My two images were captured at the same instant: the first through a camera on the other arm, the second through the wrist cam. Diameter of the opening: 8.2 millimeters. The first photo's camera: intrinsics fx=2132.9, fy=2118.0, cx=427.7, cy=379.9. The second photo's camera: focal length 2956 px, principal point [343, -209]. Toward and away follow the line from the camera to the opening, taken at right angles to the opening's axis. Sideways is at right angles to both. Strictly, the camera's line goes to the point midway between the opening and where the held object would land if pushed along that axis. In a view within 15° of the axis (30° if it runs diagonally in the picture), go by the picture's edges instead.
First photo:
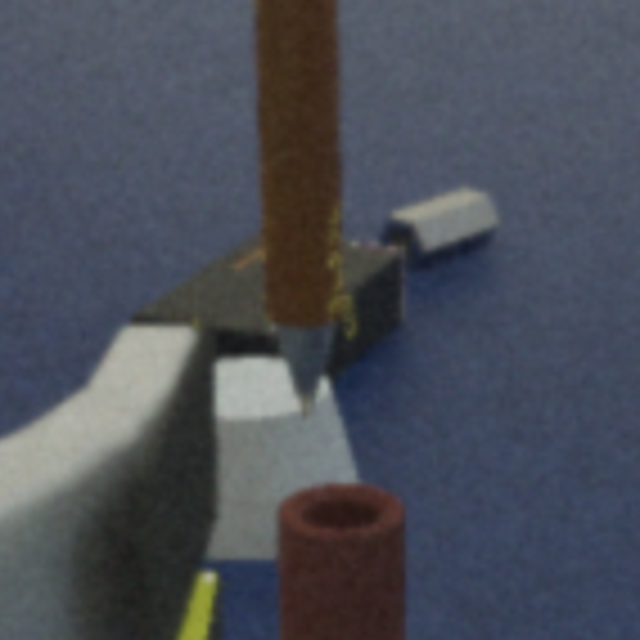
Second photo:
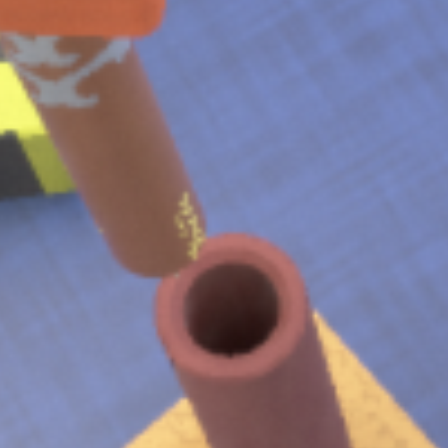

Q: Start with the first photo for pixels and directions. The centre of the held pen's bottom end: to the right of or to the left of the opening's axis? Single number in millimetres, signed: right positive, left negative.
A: -3

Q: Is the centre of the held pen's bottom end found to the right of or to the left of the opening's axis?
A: Left

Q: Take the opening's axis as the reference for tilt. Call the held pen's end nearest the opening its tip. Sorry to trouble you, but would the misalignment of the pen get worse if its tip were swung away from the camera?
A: Yes

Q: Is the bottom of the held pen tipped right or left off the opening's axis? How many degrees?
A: 0°
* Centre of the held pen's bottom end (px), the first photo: [307, 417]
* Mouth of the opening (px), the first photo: [341, 507]
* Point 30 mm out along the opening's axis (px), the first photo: [337, 222]
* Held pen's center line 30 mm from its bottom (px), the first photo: [299, 125]
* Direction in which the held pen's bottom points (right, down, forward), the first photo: [0.00, 0.92, 0.40]
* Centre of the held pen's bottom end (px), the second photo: [175, 270]
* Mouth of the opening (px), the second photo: [230, 305]
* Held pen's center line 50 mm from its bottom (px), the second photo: [72, 53]
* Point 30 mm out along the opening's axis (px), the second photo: [184, 183]
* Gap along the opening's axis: 10 mm
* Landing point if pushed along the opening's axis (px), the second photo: [190, 306]
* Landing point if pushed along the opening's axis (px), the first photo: [308, 506]

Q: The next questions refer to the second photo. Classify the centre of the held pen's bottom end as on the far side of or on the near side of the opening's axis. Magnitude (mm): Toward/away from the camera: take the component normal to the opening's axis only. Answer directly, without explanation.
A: Far side, 1 mm
